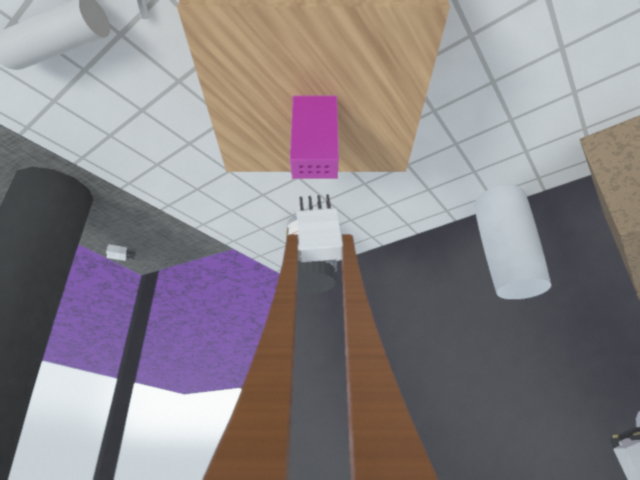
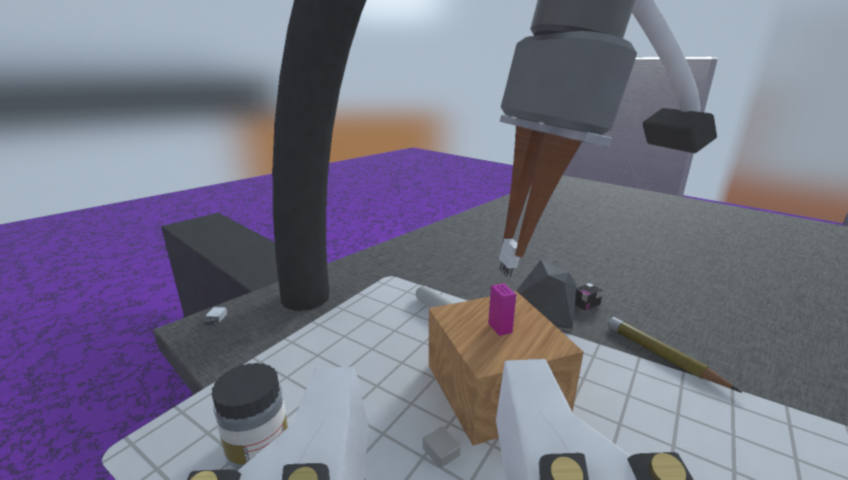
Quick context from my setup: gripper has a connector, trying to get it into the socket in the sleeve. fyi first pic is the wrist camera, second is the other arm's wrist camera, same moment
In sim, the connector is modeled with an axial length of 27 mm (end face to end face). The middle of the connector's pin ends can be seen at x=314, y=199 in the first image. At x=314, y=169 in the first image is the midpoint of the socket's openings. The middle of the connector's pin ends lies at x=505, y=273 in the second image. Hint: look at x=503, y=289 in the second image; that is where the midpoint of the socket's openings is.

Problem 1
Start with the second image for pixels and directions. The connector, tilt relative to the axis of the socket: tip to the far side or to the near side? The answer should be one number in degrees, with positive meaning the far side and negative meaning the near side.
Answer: 1

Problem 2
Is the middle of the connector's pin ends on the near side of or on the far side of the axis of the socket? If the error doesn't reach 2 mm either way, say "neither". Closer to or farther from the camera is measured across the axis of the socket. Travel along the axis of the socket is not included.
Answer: neither

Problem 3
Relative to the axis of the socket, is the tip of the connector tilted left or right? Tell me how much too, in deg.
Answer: 9 deg left
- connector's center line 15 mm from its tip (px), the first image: x=318, y=228
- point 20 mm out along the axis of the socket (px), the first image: x=314, y=209
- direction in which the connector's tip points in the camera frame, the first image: [-0.10, -0.78, 0.61]
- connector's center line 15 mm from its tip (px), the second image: x=509, y=256
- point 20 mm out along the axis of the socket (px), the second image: x=505, y=267
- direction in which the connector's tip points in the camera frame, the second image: [-0.16, 0.89, 0.43]
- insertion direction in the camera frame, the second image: [0.00, 0.92, 0.39]
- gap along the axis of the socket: 15.1 mm
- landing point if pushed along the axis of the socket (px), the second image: x=503, y=289
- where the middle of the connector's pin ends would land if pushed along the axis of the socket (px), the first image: x=314, y=169
